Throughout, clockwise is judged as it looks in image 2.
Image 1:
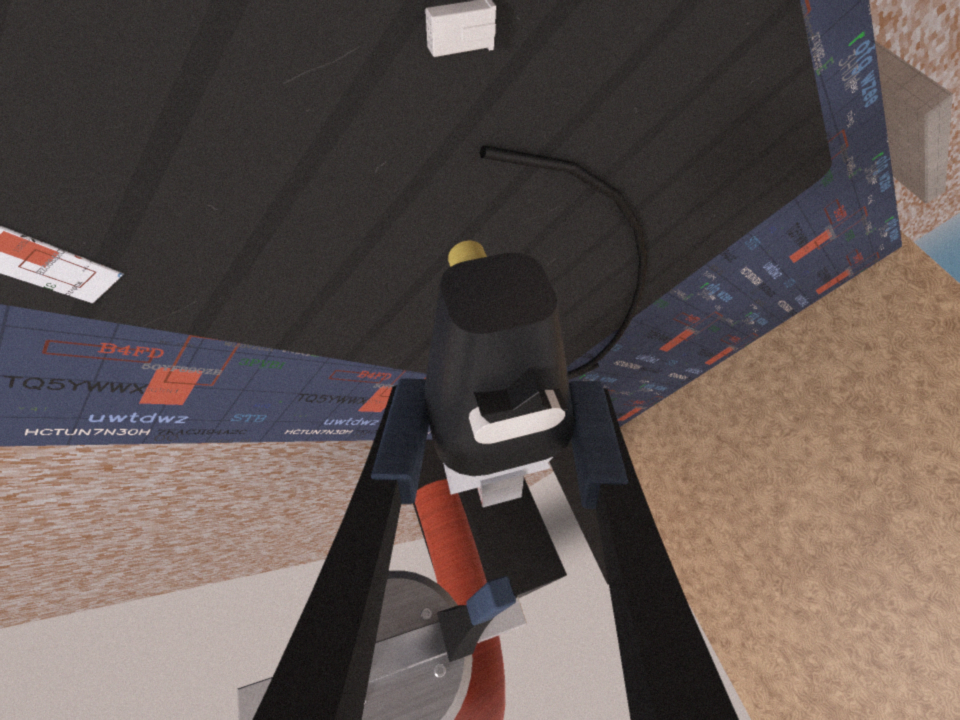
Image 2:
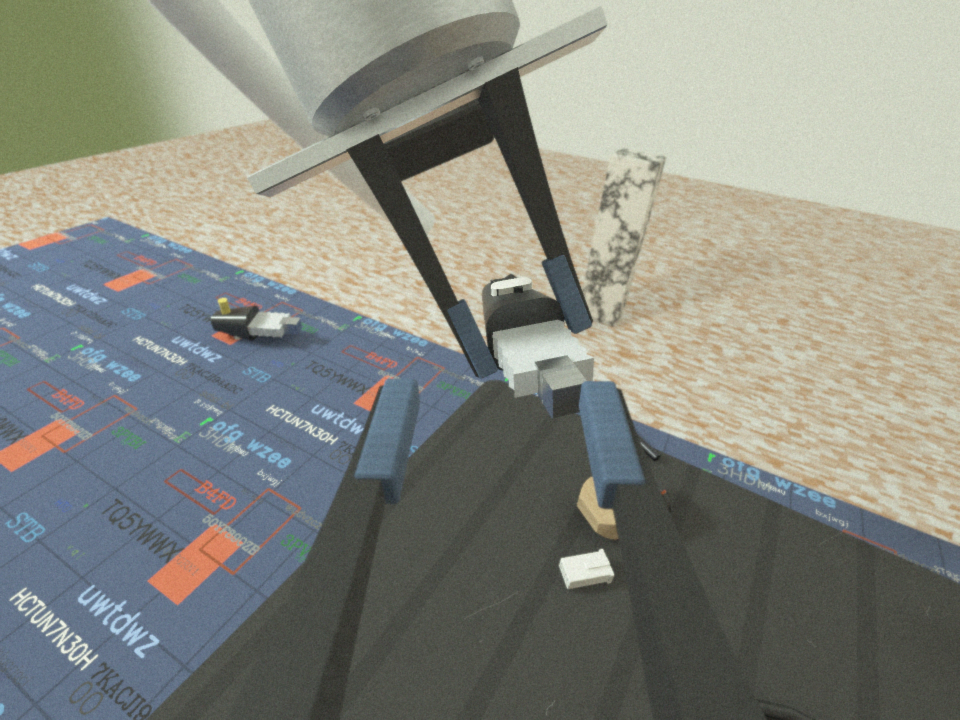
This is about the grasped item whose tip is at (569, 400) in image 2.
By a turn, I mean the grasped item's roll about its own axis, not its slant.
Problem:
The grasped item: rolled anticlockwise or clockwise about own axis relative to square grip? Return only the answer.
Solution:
clockwise
